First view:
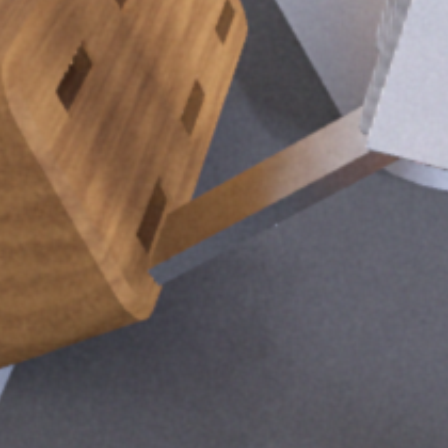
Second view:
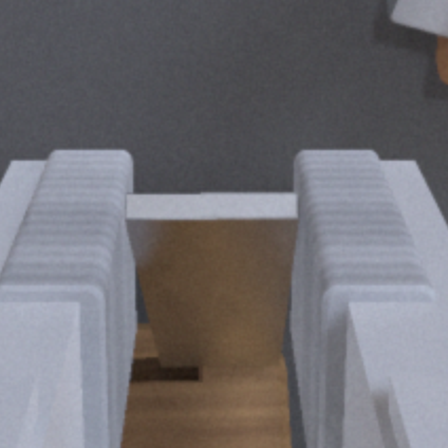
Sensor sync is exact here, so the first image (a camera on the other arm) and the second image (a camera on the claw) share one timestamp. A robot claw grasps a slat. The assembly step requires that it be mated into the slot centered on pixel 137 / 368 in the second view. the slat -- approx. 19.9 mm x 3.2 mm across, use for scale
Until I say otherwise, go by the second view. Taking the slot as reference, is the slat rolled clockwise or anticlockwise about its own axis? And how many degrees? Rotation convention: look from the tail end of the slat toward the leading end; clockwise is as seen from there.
1.1° clockwise

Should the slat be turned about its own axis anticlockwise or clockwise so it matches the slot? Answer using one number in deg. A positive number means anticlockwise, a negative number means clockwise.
+1.1

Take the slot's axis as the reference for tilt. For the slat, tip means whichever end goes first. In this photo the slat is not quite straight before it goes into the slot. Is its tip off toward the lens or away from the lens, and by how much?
Away from the lens, 7.8°

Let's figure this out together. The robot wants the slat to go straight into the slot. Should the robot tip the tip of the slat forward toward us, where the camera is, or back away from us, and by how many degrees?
Forward toward us, 7.8 degrees.

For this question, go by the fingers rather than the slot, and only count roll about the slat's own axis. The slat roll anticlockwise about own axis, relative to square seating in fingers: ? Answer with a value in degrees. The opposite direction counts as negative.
+0.1

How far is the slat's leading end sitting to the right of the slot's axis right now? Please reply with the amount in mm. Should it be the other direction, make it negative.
+14.0

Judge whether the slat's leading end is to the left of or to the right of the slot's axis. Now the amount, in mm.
14.0 mm right

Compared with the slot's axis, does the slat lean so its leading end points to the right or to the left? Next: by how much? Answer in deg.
1.7° right

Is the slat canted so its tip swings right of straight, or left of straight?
Right

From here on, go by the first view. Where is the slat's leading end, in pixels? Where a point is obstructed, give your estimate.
(162, 249)

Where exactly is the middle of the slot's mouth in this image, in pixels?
(155, 216)

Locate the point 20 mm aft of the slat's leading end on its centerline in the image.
(266, 193)

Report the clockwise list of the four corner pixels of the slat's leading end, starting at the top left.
(166, 214), (177, 229), (157, 286), (145, 271)

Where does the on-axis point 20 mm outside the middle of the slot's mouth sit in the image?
(261, 176)

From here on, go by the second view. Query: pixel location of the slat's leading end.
(220, 357)

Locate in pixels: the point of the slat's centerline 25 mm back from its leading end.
(217, 315)

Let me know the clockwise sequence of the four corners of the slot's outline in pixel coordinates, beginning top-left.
(77, 357), (198, 355), (199, 378), (76, 380)

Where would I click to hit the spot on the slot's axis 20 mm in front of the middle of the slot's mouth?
(130, 320)

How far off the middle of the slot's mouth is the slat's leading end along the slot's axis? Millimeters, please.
4.0 mm

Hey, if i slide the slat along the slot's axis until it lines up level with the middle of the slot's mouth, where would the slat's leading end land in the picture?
(219, 366)

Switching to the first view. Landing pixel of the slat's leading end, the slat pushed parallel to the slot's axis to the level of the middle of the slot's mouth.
(140, 257)

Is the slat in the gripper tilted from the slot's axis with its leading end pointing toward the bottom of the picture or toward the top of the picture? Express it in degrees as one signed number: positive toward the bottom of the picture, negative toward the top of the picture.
+7.7

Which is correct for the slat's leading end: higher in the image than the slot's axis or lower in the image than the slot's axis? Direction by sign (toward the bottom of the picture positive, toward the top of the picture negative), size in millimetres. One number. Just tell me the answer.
+5.5

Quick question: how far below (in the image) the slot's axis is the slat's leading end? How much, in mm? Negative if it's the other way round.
+5.5

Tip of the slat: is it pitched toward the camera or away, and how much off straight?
Away, 2.0°

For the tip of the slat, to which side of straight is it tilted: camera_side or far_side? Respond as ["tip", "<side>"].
["tip", "far_side"]
